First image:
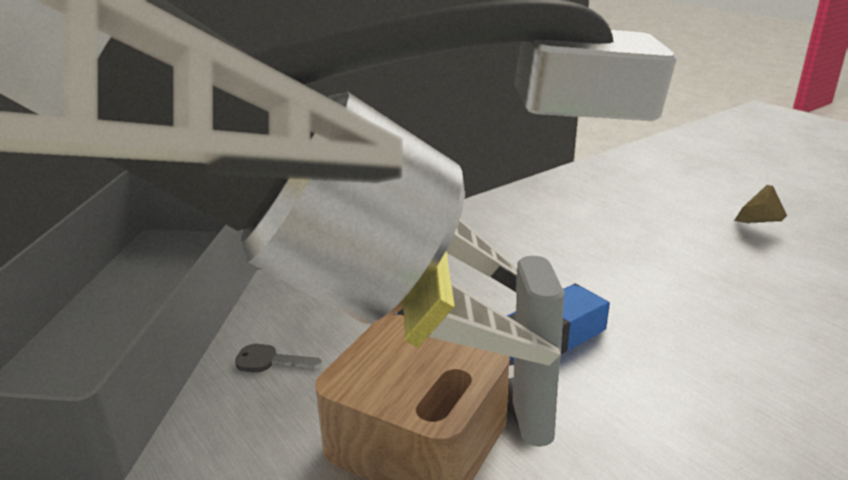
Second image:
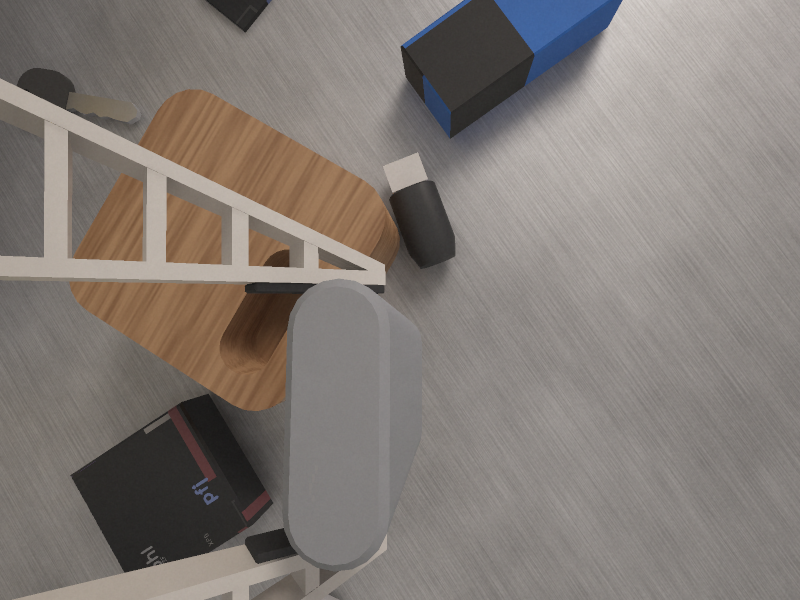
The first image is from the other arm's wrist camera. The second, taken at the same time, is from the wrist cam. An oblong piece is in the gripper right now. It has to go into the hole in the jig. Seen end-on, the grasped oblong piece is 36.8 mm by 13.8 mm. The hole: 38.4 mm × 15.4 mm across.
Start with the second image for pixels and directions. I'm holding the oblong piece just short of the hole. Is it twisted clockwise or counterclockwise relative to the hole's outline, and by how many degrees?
Counterclockwise, 31 degrees.

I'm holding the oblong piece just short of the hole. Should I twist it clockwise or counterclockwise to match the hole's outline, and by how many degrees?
Clockwise, 31 degrees.

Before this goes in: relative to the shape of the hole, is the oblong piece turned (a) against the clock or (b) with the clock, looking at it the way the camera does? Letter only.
a

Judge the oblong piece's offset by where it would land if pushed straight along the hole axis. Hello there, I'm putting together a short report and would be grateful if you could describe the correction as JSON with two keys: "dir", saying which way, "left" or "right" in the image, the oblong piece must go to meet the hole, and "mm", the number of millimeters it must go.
{"dir": "left", "mm": 36.9}

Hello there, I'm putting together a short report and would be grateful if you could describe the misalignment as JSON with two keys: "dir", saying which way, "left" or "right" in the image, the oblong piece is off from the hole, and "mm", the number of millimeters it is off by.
{"dir": "right", "mm": 36.9}

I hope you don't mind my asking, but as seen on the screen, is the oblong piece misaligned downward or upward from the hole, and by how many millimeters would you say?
Downward, 19.8 mm

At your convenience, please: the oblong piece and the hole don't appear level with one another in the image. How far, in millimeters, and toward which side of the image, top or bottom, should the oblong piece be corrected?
Toward the top, 19.8 mm

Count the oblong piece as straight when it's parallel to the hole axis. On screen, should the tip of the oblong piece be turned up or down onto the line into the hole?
up

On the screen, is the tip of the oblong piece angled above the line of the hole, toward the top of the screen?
No
